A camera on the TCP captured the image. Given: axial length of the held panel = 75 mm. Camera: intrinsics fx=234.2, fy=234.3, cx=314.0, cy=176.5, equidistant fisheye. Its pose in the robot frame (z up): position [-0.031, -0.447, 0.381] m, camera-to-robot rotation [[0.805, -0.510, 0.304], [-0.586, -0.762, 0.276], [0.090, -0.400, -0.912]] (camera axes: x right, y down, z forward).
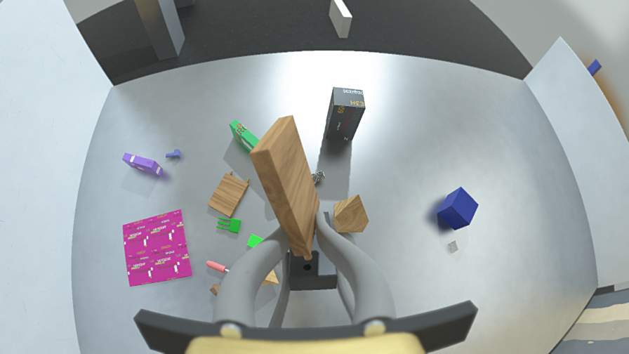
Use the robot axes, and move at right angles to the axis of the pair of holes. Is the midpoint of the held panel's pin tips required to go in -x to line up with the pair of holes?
Yes
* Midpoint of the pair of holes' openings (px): (306, 246)
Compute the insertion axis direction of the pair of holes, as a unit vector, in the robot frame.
[-0.28, -0.52, -0.81]
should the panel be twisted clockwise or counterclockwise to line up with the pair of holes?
counterclockwise
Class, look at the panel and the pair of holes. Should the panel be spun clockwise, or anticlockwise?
anticlockwise
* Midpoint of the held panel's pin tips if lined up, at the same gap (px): (306, 237)
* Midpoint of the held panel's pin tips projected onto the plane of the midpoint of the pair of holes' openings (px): (312, 246)
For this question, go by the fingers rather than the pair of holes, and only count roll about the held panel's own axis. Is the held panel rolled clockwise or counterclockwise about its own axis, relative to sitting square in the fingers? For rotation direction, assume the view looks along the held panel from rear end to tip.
Clockwise
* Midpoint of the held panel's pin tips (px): (312, 236)
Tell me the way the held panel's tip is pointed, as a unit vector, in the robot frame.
[-0.07, -0.65, -0.76]
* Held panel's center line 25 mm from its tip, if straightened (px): (311, 207)
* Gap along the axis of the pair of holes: 10 mm
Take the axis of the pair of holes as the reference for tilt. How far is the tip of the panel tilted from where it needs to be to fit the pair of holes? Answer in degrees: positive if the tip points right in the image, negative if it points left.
+14°
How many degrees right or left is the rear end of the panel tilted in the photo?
14° left.
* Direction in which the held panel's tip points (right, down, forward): [0.25, 0.83, 0.49]
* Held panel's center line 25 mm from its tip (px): (301, 208)
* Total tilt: 14 deg
